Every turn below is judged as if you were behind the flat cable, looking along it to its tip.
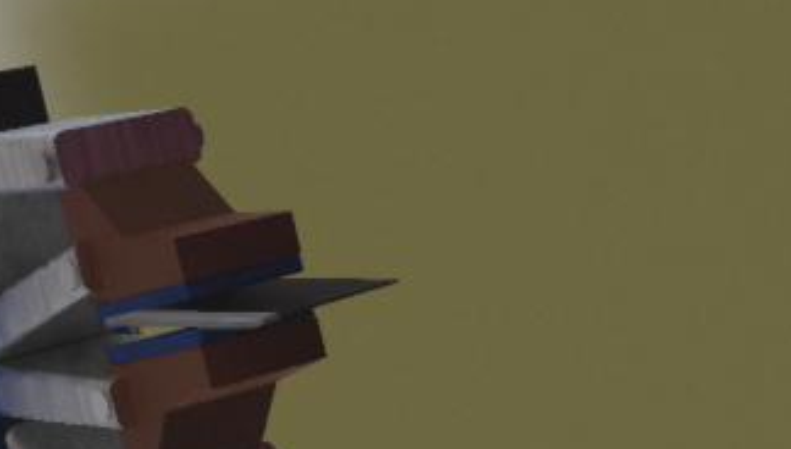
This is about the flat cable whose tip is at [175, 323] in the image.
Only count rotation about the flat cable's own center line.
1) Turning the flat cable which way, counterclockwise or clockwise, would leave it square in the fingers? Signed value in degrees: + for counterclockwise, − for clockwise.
-14
